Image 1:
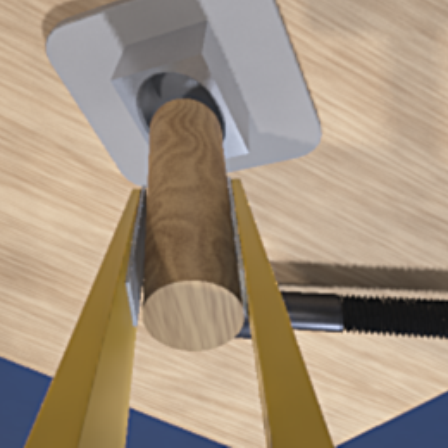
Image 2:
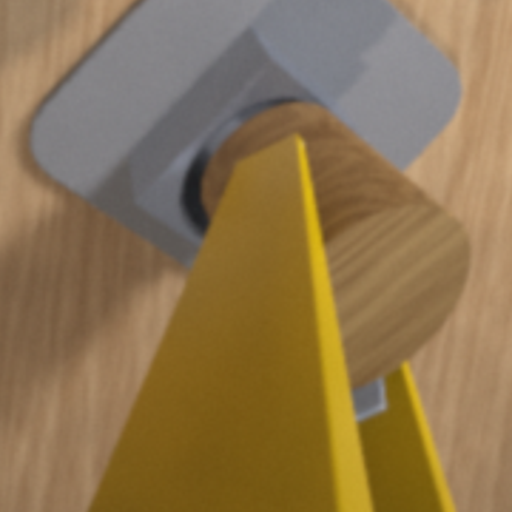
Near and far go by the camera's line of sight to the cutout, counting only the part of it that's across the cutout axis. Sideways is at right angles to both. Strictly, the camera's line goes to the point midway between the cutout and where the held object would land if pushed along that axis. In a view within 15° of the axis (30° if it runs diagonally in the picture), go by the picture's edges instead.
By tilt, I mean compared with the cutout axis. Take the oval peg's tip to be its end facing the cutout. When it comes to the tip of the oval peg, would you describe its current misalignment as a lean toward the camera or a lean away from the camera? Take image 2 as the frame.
Away

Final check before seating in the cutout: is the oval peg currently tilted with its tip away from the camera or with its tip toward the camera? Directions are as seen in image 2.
It is tilted with its tip 8.8° away from the camera.

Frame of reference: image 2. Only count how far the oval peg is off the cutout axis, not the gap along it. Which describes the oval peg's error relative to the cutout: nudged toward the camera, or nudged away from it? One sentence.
It's nudged toward the camera.

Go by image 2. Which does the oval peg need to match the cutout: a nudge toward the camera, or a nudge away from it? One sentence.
It needs a nudge away from the camera.

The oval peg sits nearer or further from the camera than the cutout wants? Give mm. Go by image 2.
Nearer, 2 mm.

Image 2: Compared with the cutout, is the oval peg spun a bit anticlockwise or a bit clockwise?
clockwise

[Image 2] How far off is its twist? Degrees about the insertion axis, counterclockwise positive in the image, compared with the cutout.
-16.8

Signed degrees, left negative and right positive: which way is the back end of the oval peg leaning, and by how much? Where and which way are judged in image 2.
+4.5°

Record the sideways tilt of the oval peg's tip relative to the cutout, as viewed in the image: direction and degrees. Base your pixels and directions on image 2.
Left, 4.5°

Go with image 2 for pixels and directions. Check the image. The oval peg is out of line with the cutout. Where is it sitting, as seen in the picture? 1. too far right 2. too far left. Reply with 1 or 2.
1
